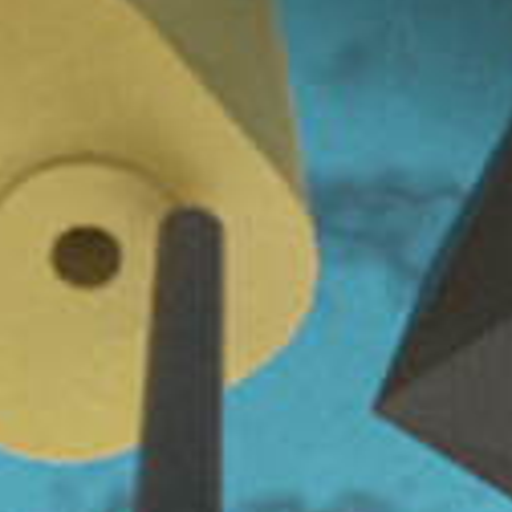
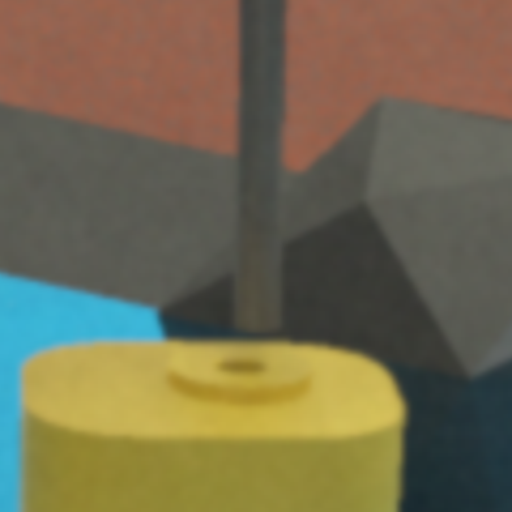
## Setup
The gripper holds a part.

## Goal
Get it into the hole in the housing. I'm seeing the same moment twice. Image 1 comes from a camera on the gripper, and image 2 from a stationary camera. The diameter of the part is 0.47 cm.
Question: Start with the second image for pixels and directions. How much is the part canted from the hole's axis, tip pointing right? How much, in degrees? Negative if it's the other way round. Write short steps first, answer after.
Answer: Tip at x=257, y=325
30 mm back along its center line: x=262, y=34
If it were straight, that would be at x=270, y=33
The difference has a component of 7.7 px left
At about 10.12 px/mm, that's 7.7 / 10.12 = 0.8 mm
Its tail end leans asin(0.8 / 30) = 2° that way, so its tip points right
=> 2

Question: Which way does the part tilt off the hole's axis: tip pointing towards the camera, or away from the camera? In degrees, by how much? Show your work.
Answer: If it were straight, the part would be seen about 74° from end-on
It's seen about 73° from end-on
Its tail end leans 74 - 73 = 1° towards the camera, so its tip points away from the camera
=> Away, 1°

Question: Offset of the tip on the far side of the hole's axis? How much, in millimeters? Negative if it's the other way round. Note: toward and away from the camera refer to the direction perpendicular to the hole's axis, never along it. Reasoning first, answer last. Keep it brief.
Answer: The second image: tip at x=257, y=325, hole at x=240, y=365
The first image: tip at x=191, y=236, hole at x=86, y=258
Let g be the gap along the axis, d the offset away from the second image's camera, and s the offset to the right in the second image
s ≈ 1.6 mm
In the second image it looks 4.2 mm out along the axis: 0.96 g + 0.29 d = 4.2
In the first image it looks 6.9 mm across the axis (right is positive): 0.78 d + 0.63 s = 6.9
Solving: g = 2.1 mm, d = 7.6 mm
=> 7.6
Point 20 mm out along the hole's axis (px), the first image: x=70, y=414
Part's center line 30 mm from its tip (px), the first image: x=178, y=490
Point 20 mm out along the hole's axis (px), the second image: x=248, y=170
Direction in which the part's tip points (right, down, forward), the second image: [-0.03, 0.93, 0.36]
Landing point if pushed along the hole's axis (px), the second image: x=257, y=344
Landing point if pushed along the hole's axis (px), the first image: x=191, y=223
